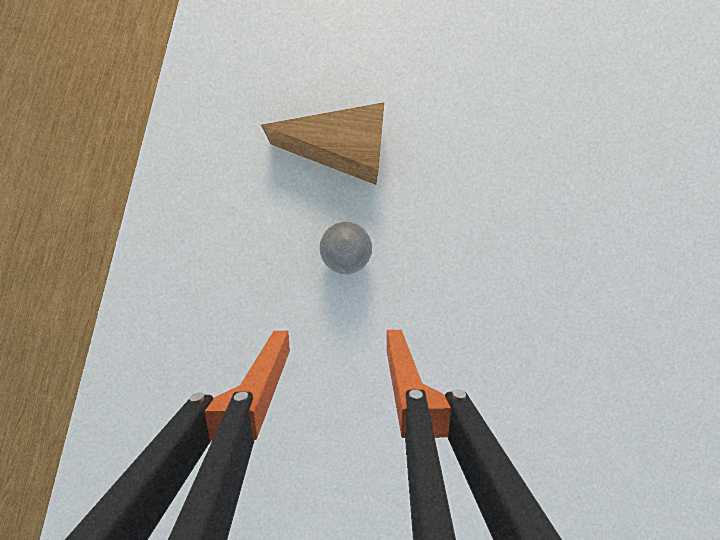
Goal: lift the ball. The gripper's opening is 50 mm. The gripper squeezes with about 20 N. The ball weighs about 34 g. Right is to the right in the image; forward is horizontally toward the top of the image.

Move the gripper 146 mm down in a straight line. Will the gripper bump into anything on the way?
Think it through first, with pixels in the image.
Path of the gripper's tip: (337, 340) to (346, 329)
Height above the table: 142 mm to -5 mm
After 140 mm, a finger hits the table at (312, 336).
Answer: Yes.
